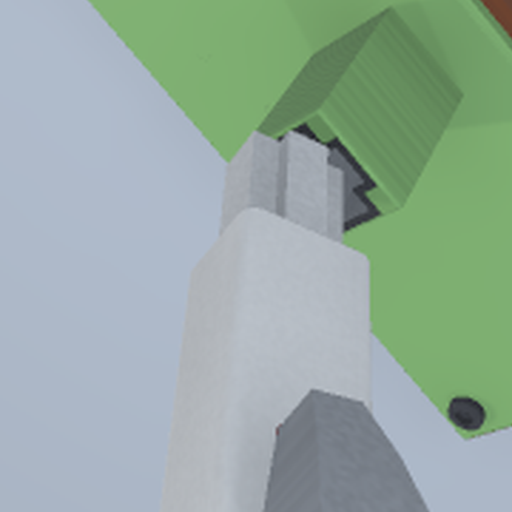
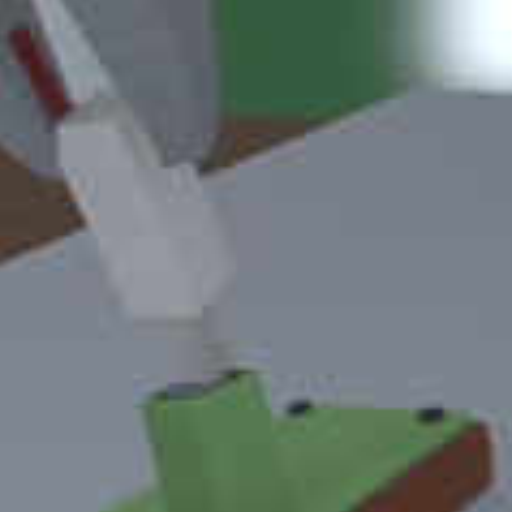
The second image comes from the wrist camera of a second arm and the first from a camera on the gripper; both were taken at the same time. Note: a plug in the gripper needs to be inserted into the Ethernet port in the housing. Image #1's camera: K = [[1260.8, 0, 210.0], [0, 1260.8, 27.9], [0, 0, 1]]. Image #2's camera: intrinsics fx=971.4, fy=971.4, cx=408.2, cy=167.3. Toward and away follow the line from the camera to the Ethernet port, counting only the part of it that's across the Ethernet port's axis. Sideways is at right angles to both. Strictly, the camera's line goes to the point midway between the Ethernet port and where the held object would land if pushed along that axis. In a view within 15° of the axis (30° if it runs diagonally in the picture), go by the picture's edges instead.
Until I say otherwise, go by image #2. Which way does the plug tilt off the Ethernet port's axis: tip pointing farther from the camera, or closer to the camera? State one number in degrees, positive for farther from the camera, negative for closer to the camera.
20
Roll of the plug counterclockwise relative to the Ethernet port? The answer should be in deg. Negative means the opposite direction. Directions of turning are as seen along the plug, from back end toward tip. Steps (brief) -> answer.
Across its tip, its midline runs from (193, 361) to (235, 362)
Matched to the Ethernet port, that would run from (197, 357) to (232, 366)
So it's rolled about 15° counterclockwise
Final answer: 15
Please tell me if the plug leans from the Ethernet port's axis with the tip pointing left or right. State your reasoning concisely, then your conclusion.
Tip at (214, 361)
50 mm back along its center line: (105, 110)
If it were straight, that would be at (147, 84)
The difference has a component of 45.9 px left
At about 6.33 px/mm, that's 45.9 / 6.33 = 7.3 mm
Its back end leans asin(7.3 / 50) = 8° that way, so its tip points right
Final answer: right
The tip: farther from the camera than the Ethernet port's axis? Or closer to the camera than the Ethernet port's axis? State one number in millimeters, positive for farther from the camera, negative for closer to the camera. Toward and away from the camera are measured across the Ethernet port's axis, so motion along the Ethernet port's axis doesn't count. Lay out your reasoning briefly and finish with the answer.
Image #2: tip at (214, 361), Ethernet port at (199, 384)
Image #1: tip at (284, 166), Ethernet port at (316, 182)
Let g be the gap along the axis, d the offset away from image #2's camera, and s the offset to the right in image #2
s ≈ 3.5 mm
In image #2 it looks 3.0 mm out along the axis: 0.97 g + 0.24 d = 3.0
In image #1 it looks -4.1 mm across the axis (right is positive): -0.86 d - 0.52 s = -4.1
Solving: g = 2.4 mm, d = 2.7 mm
Final answer: 2.7
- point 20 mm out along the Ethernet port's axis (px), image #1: (245, 292)
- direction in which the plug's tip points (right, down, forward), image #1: [0.09, -0.61, 0.79]
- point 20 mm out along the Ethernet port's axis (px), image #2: (172, 273)
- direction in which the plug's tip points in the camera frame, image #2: [0.25, 0.86, 0.44]
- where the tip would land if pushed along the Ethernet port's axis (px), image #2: (217, 375)
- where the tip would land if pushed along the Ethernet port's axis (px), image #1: (292, 154)
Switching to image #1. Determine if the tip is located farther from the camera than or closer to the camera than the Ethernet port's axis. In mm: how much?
closer, 1.5 mm
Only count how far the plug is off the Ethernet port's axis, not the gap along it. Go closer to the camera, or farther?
Farther.
